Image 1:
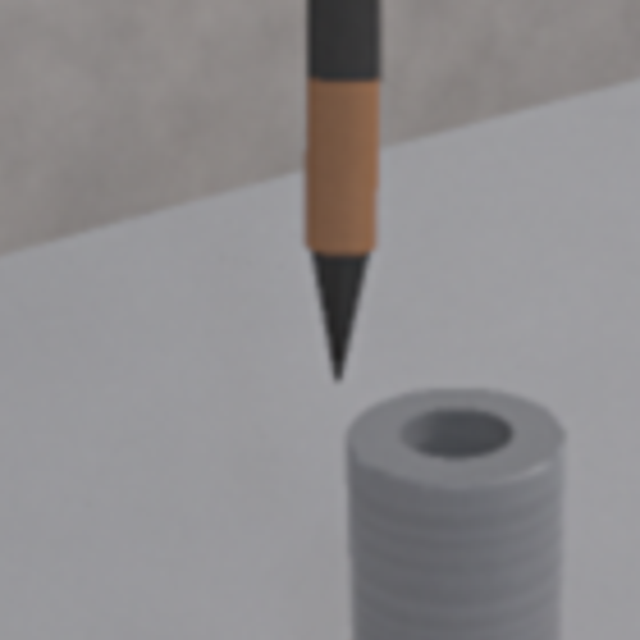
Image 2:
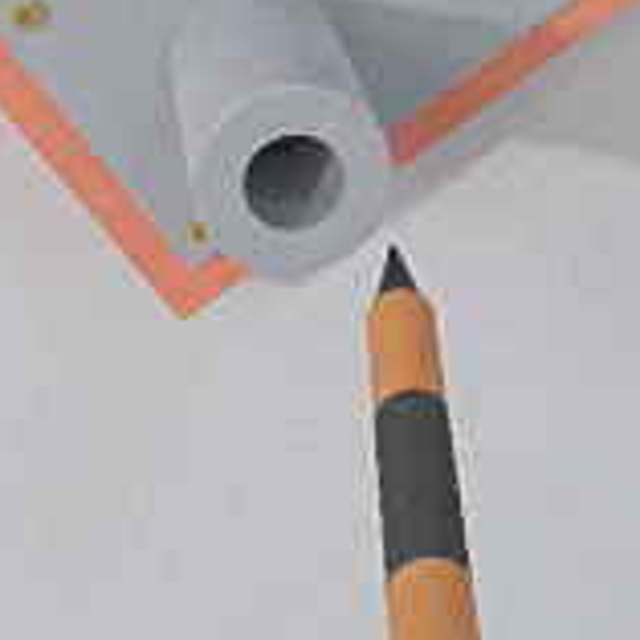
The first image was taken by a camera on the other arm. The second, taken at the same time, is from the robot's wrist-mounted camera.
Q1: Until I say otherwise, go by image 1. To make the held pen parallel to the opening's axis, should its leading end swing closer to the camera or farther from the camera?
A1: farther

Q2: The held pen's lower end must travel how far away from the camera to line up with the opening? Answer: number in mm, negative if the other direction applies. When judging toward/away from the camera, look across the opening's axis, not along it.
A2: -1

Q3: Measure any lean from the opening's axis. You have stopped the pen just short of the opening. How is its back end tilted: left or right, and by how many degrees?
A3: Right, 3°

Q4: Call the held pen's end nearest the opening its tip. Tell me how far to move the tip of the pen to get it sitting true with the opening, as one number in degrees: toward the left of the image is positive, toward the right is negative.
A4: -3°

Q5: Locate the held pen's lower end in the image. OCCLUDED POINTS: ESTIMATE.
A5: (337, 380)

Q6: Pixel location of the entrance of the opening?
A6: (456, 432)

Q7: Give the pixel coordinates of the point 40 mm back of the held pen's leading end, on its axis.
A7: (344, 19)

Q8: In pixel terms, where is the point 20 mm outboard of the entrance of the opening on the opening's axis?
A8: (455, 266)

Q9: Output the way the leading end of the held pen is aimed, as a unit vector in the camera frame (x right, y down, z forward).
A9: [-0.01, 0.97, 0.24]

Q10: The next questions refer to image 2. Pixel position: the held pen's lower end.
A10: (392, 247)

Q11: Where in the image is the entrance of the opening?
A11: (294, 183)

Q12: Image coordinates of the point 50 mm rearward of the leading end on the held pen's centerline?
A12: (422, 526)

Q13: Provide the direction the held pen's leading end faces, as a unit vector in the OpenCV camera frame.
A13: [-0.11, -0.40, 0.91]

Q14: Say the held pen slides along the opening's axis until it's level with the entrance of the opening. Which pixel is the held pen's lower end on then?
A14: (383, 226)

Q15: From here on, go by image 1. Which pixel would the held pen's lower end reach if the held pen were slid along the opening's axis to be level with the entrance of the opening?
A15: (339, 432)

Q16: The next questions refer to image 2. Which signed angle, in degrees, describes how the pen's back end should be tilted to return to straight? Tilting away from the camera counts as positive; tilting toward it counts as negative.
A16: -5°

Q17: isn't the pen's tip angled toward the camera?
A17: yes

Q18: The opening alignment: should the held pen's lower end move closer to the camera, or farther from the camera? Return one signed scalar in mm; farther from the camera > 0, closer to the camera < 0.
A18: -10

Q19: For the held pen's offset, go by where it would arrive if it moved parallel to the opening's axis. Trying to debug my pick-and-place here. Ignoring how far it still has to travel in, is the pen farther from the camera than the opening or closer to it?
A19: Farther
